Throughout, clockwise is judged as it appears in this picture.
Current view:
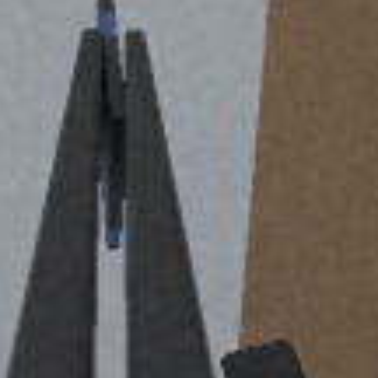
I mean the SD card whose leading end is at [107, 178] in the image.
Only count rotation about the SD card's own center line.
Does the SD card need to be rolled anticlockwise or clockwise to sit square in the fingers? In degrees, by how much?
Clockwise, 5 degrees
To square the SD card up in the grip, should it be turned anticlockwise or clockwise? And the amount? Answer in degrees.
Clockwise, 5 degrees
